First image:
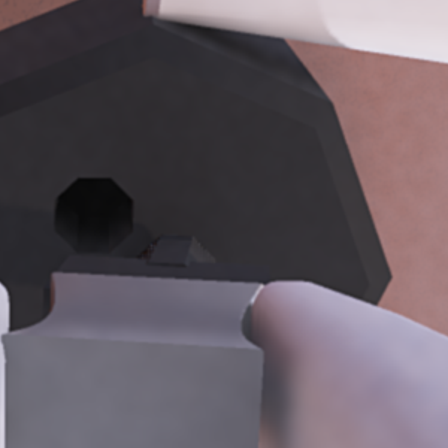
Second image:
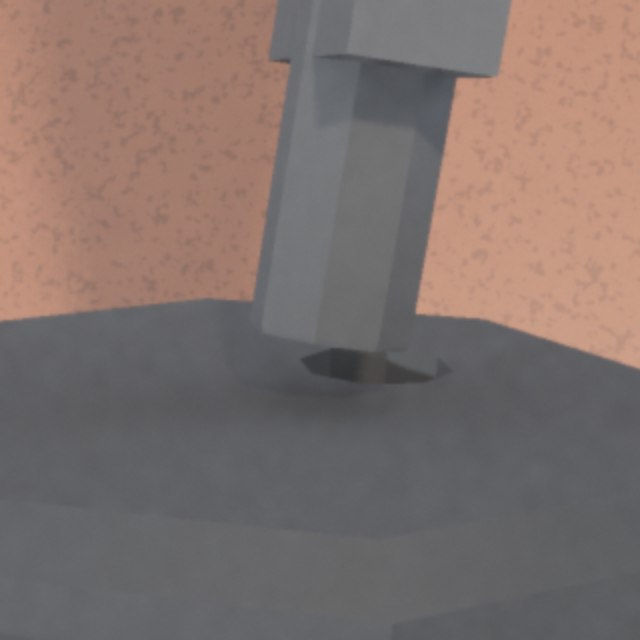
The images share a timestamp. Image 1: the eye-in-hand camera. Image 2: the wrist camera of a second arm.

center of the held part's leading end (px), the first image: [175, 272]
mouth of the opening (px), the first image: [93, 215]
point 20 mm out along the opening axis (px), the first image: [93, 286]
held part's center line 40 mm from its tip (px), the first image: [139, 381]
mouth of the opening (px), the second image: [375, 365]
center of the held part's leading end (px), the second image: [327, 339]
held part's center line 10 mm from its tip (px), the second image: [364, 120]
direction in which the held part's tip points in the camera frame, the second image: [-0.14, 0.97, 0.21]
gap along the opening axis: 3.3 mm
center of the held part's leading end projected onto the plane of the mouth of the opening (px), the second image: [324, 407]
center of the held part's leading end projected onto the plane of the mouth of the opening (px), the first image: [174, 261]
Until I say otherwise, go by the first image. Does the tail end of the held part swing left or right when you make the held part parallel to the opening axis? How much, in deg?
right, 6 deg
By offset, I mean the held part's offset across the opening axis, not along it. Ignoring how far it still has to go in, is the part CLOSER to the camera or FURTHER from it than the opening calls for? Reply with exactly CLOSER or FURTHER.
FURTHER
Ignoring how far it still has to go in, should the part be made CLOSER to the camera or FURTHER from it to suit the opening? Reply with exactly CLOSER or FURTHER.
CLOSER
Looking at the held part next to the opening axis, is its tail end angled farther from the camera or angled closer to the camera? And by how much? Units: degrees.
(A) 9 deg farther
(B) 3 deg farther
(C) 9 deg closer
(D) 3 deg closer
C
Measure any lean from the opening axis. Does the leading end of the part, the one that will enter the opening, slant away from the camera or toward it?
away
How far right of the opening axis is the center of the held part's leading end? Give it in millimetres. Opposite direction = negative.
7.1
